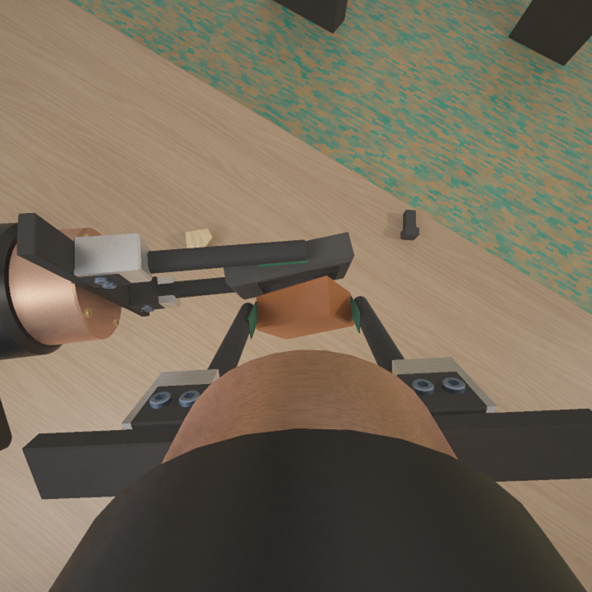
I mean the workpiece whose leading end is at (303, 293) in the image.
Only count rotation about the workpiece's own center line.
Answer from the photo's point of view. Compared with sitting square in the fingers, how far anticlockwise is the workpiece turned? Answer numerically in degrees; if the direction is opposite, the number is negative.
30
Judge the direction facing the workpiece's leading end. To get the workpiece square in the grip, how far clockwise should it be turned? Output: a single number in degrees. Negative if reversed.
-30
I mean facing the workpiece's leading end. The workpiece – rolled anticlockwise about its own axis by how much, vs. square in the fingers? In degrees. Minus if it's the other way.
-30
